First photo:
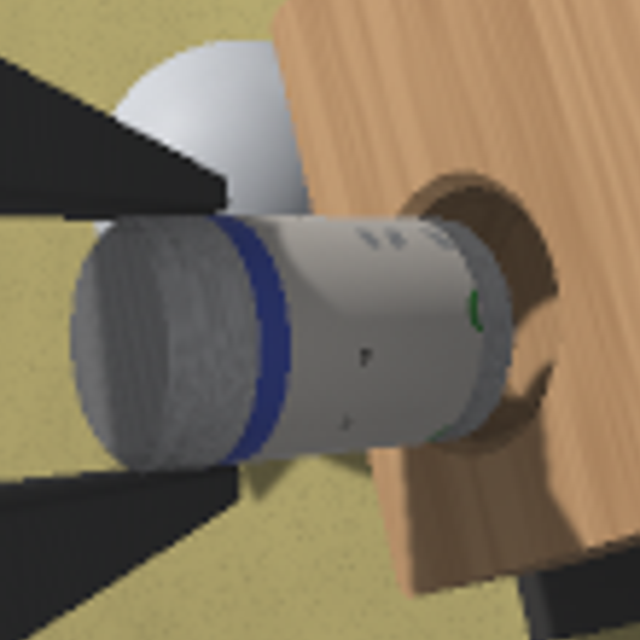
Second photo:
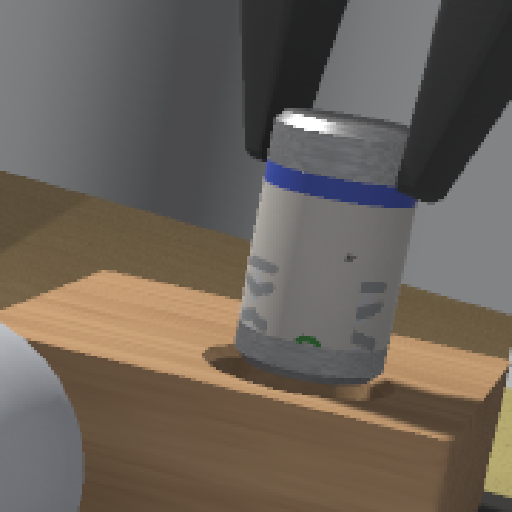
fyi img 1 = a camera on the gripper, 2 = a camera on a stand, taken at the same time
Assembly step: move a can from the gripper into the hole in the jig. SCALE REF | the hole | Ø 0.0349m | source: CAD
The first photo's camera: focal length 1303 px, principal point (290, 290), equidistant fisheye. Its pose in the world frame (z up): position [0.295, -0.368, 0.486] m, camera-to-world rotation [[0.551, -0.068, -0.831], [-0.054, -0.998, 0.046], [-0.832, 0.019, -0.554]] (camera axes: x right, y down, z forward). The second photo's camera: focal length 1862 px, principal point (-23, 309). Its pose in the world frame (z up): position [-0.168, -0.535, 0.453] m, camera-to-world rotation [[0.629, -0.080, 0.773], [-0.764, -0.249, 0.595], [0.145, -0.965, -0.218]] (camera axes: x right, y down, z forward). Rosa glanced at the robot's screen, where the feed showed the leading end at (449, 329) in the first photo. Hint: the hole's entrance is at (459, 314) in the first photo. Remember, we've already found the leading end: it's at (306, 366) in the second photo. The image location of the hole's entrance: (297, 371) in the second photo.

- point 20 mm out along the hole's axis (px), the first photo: (340, 319)
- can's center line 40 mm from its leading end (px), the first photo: (191, 341)
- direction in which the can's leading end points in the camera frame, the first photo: [0.83, -0.02, 0.56]
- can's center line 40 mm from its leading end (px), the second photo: (343, 170)
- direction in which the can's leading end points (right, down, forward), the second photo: [-0.15, 0.97, 0.22]
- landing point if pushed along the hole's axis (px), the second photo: (304, 374)
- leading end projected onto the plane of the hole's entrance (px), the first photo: (457, 328)

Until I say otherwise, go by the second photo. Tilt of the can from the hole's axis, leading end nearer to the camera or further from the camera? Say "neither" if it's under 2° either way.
neither
